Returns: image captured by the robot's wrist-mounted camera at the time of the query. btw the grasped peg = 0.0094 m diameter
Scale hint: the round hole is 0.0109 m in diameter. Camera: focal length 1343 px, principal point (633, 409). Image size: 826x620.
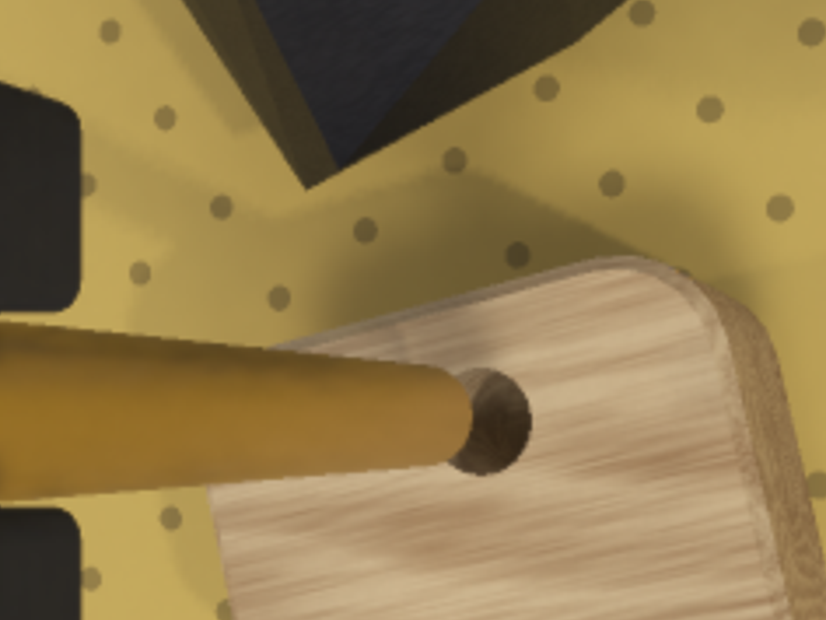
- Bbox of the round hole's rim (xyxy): [430, 368, 531, 475]

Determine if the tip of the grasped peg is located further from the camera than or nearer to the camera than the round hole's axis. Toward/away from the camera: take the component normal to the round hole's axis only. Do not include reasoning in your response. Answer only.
Further

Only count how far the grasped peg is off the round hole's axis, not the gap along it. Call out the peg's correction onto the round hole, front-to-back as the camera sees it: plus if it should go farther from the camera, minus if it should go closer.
-0.8 mm
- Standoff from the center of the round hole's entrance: 11.7 mm
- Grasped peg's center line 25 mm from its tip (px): (297, 414)
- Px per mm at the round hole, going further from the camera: 9.3
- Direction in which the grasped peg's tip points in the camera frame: [0.24, 0.01, 0.97]
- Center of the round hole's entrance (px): (480, 421)
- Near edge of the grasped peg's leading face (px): (466, 415)
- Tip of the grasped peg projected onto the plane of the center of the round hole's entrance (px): (473, 415)
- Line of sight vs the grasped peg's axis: 23°
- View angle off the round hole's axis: 21°
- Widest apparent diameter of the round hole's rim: 108 px
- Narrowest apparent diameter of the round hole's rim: 101 px
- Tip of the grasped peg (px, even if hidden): (427, 416)
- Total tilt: 0°
